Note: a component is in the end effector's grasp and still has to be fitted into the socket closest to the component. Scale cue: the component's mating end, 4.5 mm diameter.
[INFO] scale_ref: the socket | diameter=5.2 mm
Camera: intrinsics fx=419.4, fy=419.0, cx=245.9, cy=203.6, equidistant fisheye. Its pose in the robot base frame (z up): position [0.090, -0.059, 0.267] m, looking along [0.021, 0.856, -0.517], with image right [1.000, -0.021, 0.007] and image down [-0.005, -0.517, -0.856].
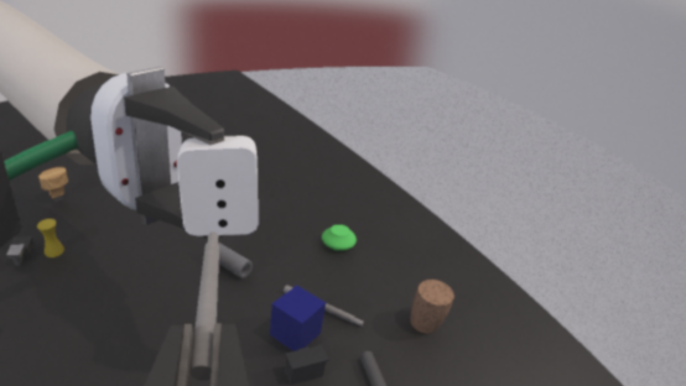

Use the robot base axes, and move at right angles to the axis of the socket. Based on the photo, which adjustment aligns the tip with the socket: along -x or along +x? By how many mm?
3 mm +x
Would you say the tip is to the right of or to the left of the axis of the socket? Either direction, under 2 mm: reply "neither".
left
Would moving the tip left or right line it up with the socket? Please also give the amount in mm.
3 mm right
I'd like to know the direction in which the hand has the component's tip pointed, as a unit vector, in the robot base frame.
[0.00, 1.00, -0.06]
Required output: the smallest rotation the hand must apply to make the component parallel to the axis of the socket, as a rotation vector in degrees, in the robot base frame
[0, 0, 0]
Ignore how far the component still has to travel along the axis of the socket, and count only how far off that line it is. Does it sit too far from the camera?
Yes.
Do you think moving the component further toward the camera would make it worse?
No
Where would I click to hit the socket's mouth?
(221, 204)
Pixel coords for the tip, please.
(213, 235)
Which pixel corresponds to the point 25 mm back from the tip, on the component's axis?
(210, 268)
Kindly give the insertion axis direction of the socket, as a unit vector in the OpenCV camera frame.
[-0.02, -0.46, 0.89]
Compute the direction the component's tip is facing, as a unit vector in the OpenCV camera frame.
[-0.02, -0.46, 0.89]
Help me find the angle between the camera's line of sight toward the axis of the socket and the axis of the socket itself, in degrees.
28
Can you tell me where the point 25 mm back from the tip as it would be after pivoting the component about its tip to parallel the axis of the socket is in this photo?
(210, 268)
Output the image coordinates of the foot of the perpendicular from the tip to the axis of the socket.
(219, 232)
